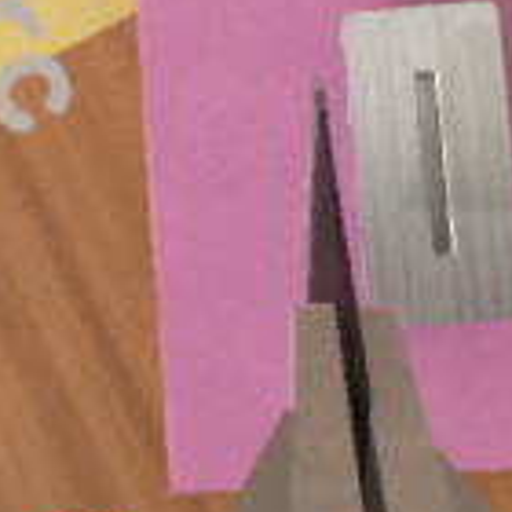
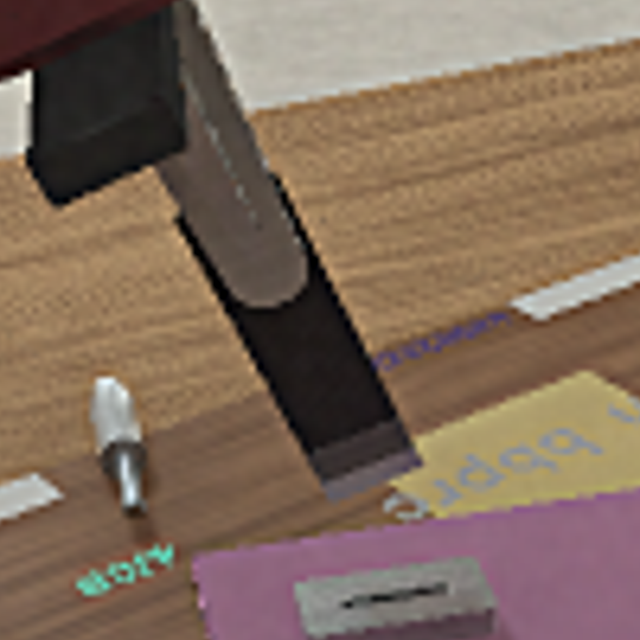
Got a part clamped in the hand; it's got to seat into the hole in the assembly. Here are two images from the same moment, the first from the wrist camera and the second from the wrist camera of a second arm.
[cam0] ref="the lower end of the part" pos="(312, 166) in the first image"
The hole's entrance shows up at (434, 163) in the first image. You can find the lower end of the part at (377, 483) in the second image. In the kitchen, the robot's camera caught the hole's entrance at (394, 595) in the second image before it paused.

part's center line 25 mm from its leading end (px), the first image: (326, 292)
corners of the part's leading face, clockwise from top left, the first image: (311, 75), (322, 76), (312, 254), (302, 253)
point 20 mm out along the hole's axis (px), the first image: (454, 153)
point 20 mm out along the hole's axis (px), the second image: (390, 483)
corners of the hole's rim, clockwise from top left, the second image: (340, 600), (445, 583), (448, 590), (343, 606)
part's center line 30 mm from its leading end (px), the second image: (296, 330)
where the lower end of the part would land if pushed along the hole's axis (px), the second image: (380, 555)
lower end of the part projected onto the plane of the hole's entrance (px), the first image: (312, 171)
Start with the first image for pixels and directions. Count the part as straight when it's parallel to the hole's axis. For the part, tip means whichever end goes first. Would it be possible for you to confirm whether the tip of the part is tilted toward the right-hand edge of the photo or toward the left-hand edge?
It is tilted toward the left-hand edge.
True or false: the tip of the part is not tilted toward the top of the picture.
False
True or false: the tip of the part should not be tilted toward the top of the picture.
True
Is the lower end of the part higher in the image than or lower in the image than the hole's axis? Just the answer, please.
lower
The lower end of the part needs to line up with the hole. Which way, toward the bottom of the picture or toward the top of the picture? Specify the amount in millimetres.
up, 1 mm
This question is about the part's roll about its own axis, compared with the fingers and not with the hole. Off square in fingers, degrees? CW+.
+2.3°
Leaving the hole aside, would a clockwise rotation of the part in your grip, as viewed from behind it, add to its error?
Yes
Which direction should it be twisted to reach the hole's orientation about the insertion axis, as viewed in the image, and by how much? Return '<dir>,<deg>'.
counterclockwise,7.5
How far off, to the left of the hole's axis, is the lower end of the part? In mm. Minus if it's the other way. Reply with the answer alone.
11
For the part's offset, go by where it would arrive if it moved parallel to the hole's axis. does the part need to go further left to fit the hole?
no
